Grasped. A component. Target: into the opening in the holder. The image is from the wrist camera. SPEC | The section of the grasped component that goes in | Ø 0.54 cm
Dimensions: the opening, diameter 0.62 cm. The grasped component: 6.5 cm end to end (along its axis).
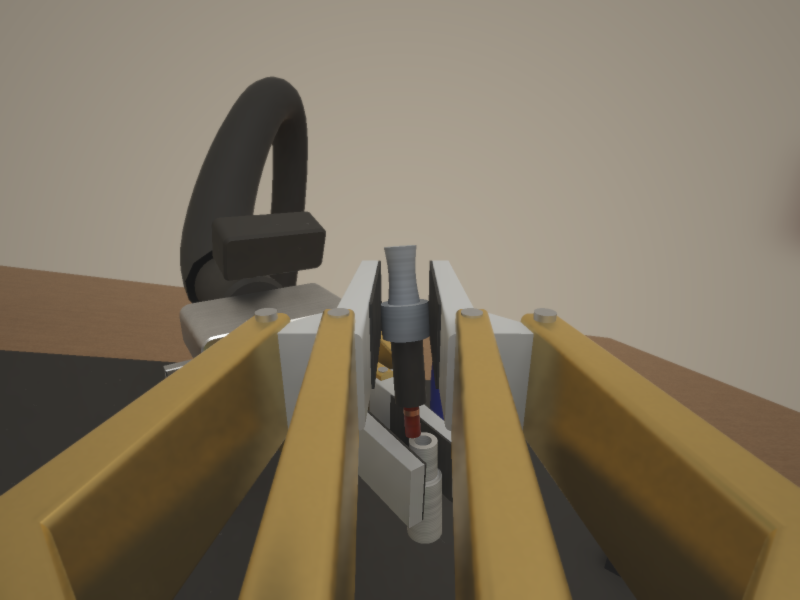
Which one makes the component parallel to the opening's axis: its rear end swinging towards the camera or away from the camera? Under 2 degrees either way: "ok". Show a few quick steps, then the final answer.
If it were straight, the component would be seen about 57° from end-on
It's seen about 64° from end-on
Its rear end leans 64 - 57 = 7° away from the camera, so its leading end points towards the camera
Answer: Towards
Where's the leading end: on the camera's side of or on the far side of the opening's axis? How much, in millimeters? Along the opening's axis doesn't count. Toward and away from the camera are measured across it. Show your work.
Leading end at [413, 434], opening at [423, 440]
Gap along the axis ≈ 2.7 mm
Pushed straight in, it lands at [413, 441]
Its miss has a component of 1.1 px towards the camera
Scale that way ≈ 1.68 px/mm
Offset = 1.1 / 1.68 = 0.7 mm
Answer: Camera's side, 0.7 mm
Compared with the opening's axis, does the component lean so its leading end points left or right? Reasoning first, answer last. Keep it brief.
Leading end at [413, 434]
50 mm back along its center line: [403, 291]
If it were straight, that would be at [409, 294]
The difference has a component of 6.8 px left
At about 3.12 px/mm, that's 6.8 / 3.12 = 2.2 mm
Its rear end leans asin(2.2 / 50) = 3° that way, so its leading end points right
Answer: Right
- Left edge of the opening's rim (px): [414, 440]
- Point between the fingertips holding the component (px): [405, 294]
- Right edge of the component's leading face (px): [421, 434]
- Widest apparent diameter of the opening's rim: 18 px
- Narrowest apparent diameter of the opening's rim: 10 px
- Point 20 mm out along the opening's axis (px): [422, 388]
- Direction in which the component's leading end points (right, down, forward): [0.07, 0.99, 0.15]
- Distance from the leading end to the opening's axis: 3.4 mm
